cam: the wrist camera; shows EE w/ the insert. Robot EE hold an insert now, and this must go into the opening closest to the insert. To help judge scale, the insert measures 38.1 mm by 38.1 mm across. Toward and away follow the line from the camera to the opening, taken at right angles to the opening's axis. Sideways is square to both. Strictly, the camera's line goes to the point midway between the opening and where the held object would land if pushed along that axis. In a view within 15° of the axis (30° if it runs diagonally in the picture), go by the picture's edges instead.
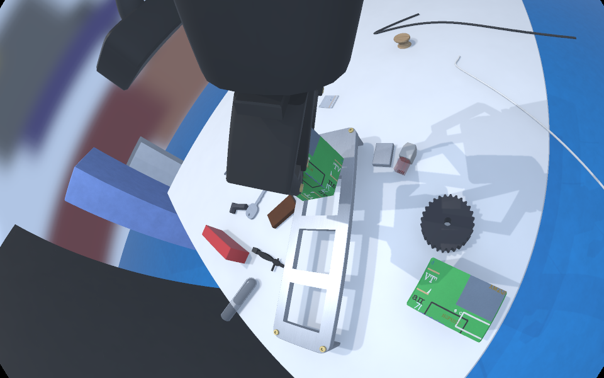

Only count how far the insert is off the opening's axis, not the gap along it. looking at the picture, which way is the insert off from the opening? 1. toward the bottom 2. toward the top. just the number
2
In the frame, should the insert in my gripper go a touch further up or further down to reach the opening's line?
down
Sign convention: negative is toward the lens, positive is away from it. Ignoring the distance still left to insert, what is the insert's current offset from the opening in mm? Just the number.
-6.0
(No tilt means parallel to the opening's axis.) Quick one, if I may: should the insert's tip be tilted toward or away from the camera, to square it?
Away
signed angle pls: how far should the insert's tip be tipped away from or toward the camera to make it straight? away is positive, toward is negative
+18°
